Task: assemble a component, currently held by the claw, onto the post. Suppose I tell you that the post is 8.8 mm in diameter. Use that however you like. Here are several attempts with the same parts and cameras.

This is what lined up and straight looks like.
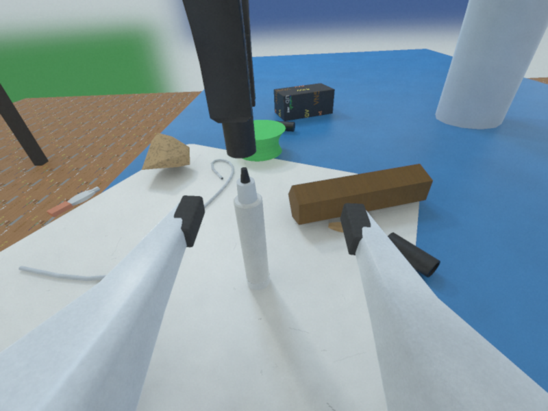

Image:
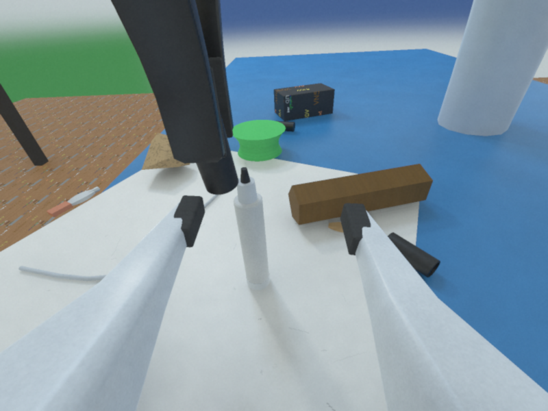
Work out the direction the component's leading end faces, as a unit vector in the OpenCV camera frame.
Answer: [0.12, 0.72, 0.68]

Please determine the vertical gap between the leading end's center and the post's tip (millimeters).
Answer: 3.6

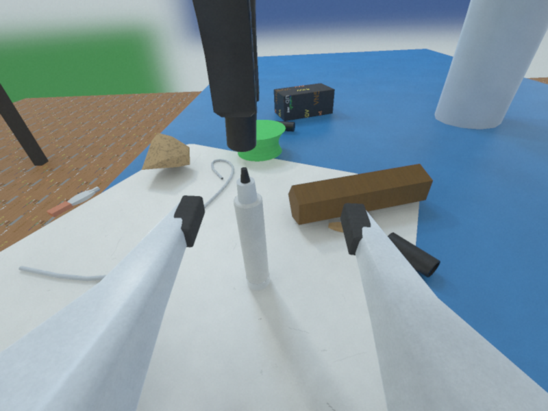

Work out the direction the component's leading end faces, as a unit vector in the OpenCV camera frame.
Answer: [-0.06, 0.71, 0.70]

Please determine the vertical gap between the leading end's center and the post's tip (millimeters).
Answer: 9.4

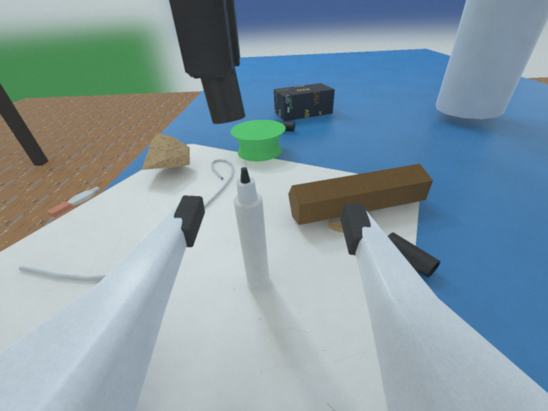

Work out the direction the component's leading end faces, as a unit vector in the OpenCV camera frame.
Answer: [0.18, 0.88, 0.44]

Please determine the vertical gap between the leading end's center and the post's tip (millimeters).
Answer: 22.1

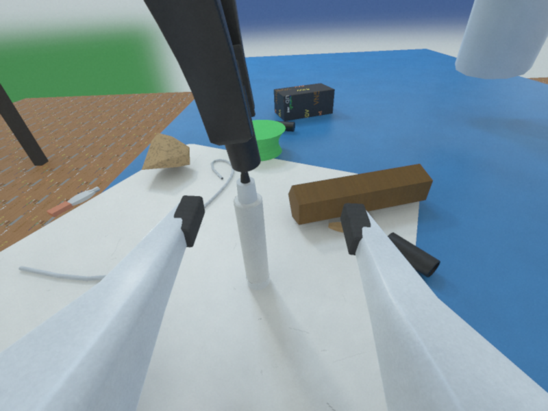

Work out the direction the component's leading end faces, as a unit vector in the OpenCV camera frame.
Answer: [0.14, 0.69, 0.71]

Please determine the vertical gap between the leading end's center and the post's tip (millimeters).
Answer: 4.3

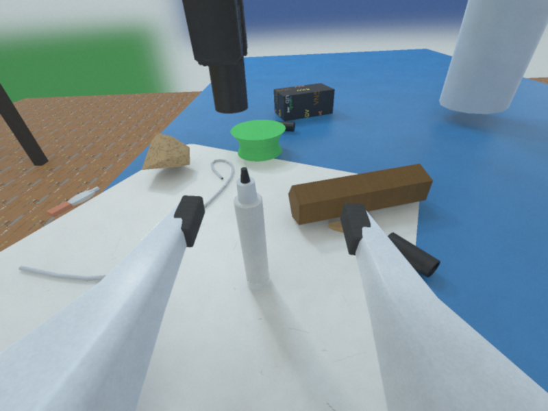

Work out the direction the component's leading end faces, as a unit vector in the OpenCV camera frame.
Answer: [0.03, 0.81, 0.59]

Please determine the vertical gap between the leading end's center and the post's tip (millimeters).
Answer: 24.6

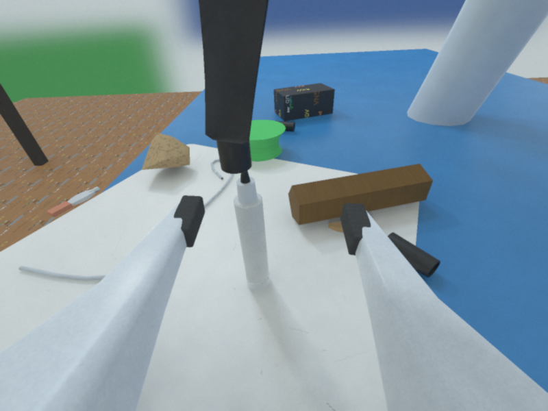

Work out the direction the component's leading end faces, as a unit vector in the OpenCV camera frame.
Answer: [0.04, 0.81, 0.59]

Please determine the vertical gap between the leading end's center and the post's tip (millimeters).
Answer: 4.8

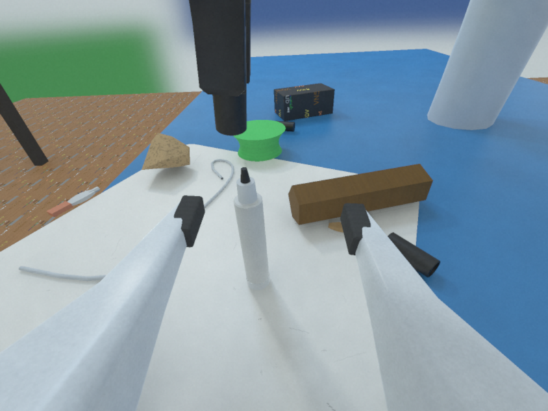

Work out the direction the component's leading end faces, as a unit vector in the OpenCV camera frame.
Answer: [-0.07, 0.71, 0.70]

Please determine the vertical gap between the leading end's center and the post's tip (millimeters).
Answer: 16.7
